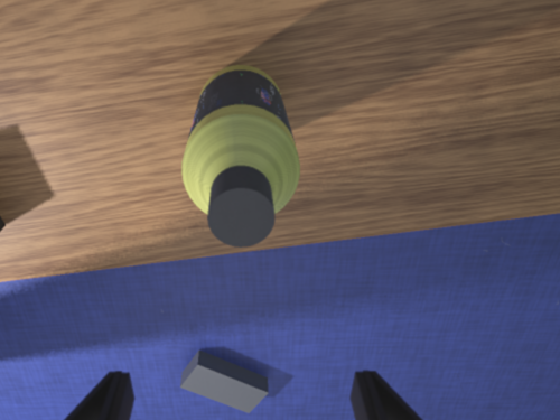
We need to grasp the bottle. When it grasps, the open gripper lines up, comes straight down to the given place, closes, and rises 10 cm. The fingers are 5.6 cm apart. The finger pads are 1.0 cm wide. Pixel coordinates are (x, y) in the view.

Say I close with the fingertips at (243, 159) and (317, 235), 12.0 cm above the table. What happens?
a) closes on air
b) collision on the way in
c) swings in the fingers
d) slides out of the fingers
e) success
b
